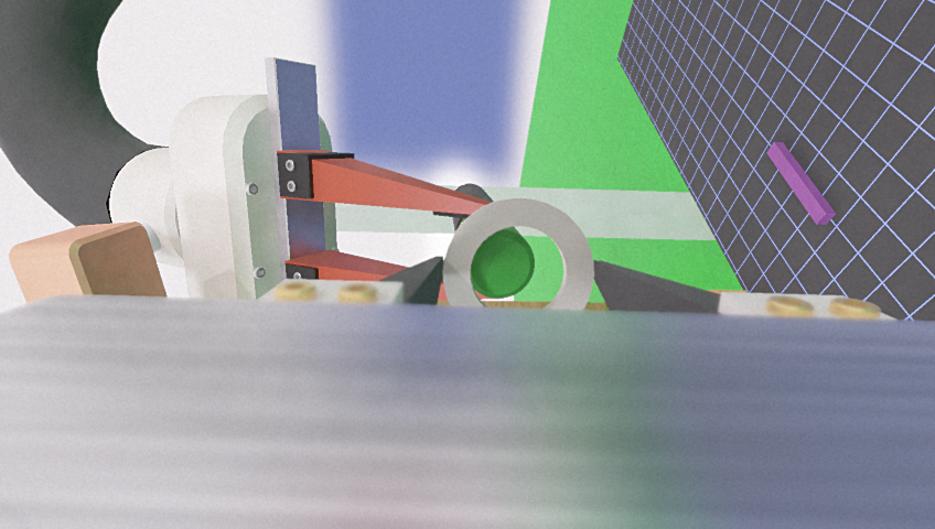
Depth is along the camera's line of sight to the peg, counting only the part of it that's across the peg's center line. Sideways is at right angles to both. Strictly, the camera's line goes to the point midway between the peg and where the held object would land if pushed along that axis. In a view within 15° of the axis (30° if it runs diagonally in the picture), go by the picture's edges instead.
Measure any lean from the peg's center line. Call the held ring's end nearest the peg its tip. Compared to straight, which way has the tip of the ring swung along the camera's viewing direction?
Away from the camera
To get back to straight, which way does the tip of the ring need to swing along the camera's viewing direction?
Toward the camera
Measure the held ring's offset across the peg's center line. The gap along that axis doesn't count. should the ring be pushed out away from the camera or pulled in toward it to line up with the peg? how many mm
pulled in toward the camera, 3.1 mm
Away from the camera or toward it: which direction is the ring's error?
Away from the camera.
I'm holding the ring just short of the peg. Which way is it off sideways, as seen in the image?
Right.
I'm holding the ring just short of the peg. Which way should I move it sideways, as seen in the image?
Left.
